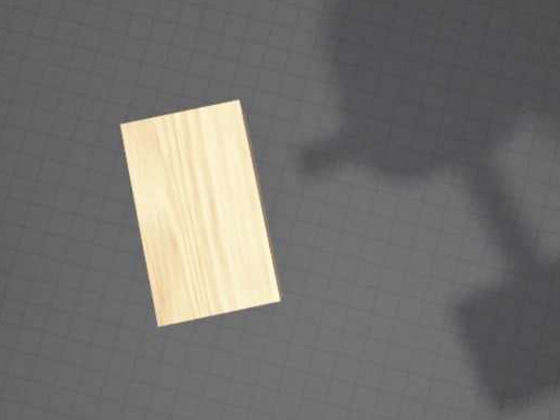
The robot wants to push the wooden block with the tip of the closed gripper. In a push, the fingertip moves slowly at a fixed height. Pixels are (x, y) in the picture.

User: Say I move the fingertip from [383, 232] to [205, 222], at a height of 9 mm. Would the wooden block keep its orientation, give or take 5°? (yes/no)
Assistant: no
